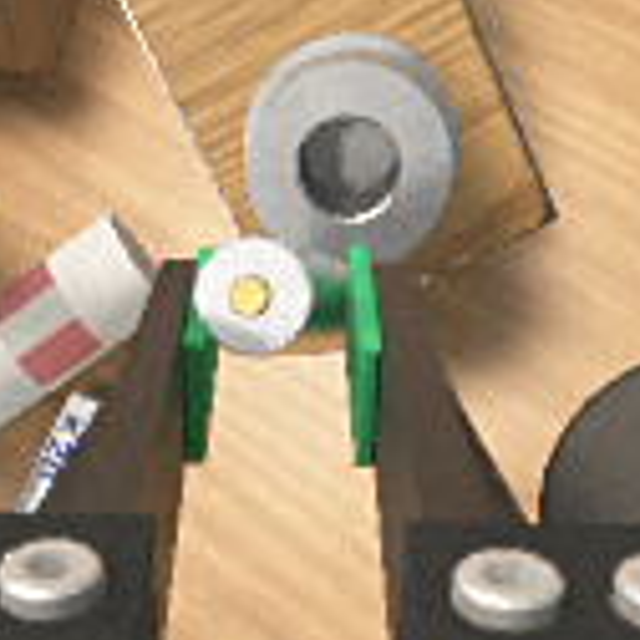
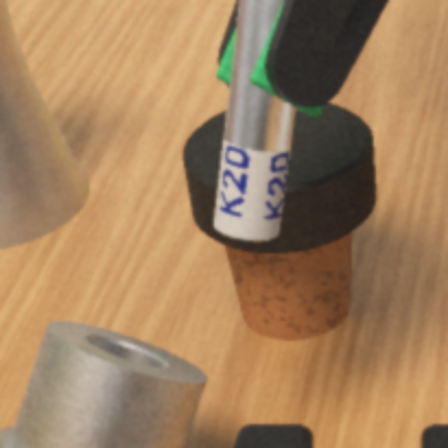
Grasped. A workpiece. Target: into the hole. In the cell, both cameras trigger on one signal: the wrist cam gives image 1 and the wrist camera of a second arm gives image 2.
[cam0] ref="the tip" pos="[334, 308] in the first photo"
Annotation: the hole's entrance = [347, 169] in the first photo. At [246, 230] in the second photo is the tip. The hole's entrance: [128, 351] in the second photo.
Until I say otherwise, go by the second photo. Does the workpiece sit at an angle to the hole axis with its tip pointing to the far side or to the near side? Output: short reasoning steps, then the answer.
If it were straight, the workpiece would be seen about 86° from end-on
It's seen about 72° from end-on
Its back end leans 86 - 72 = 14° to the near side, so its tip points to the far side
=> Far side
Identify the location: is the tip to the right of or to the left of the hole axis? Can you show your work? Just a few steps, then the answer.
Tip at [246, 230], hole at [128, 351]
Gap along the axis ≈ 24.4 mm
Pushed straight in, it lands at [197, 370]
Its miss has a component of 71.3 px right
Scale that way ≈ 6.22 px/mm
Offset = 71.3 / 6.22 = 11.5 mm
=> Right
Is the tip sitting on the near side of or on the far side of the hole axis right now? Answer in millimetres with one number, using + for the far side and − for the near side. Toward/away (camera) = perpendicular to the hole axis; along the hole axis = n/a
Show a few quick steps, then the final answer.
Tip at [246, 230], hole at [128, 351]
Gap along the axis ≈ 24.4 mm
Pushed straight in, it lands at [197, 370]
Its miss has a component of 4.2 px to the far side
Scale that way ≈ 1.15 px/mm
Offset = 4.2 / 1.15 = 3.7 mm
=> 3.7
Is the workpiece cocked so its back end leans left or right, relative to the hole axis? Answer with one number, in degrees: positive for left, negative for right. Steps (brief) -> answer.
Tip at [246, 230]
30 mm back along its center line: [270, 41]
If it were straight, that would be at [309, 49]
The difference has a component of 40.7 px left
At about 6.58 px/mm, that's 40.7 / 6.58 = 6.2 mm
Its back end leans asin(6.2 / 30) = 12° that way, so its tip points right
=> 12
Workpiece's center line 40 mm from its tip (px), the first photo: [261, 298]
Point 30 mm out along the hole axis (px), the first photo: [342, 215]
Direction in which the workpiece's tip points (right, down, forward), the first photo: [0.24, -0.12, 0.96]
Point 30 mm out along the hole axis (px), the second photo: [188, 173]
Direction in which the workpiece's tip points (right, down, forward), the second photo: [-0.16, 0.88, 0.45]
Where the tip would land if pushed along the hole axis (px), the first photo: [339, 261]
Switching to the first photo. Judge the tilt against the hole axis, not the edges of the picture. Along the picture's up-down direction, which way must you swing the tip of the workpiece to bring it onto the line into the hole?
Upward
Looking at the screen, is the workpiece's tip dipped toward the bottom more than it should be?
Yes
